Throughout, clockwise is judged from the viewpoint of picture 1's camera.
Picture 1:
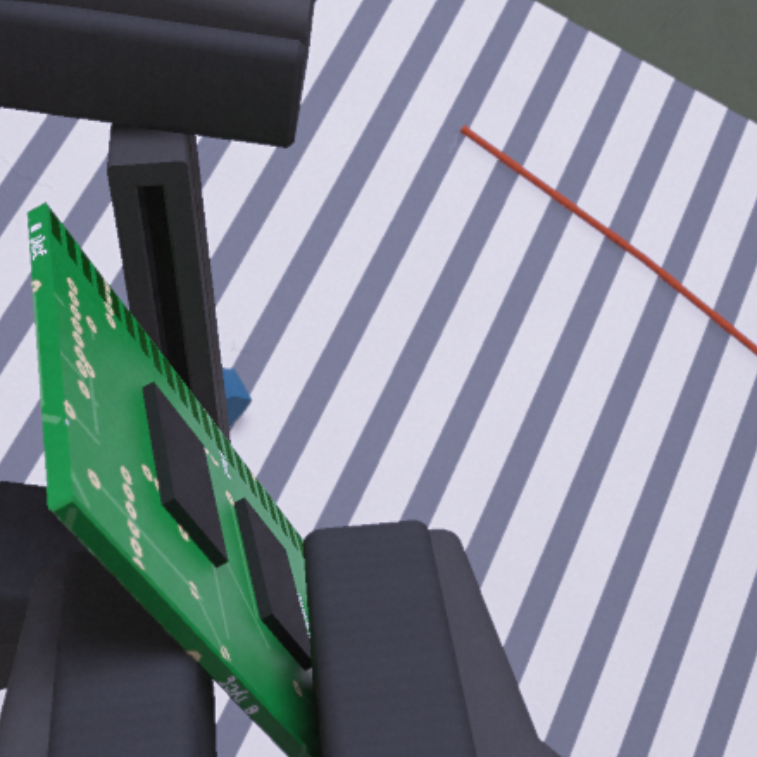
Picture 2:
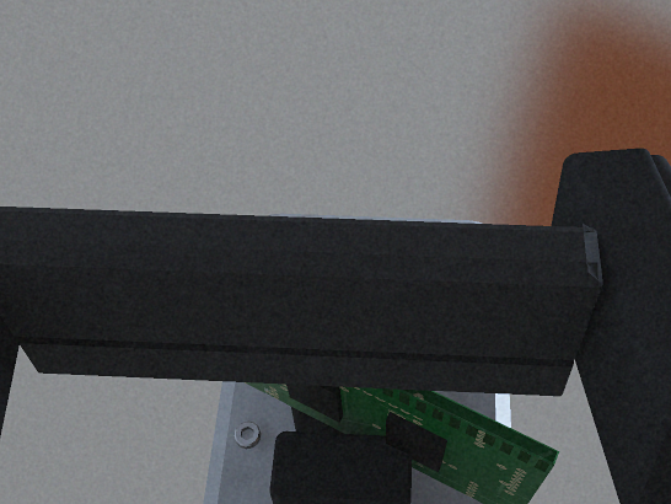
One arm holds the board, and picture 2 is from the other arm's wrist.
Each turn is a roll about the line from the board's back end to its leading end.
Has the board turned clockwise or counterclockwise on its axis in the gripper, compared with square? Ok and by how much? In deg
counterclockwise, 23.5°
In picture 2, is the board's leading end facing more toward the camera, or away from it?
toward
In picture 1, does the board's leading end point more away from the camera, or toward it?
away
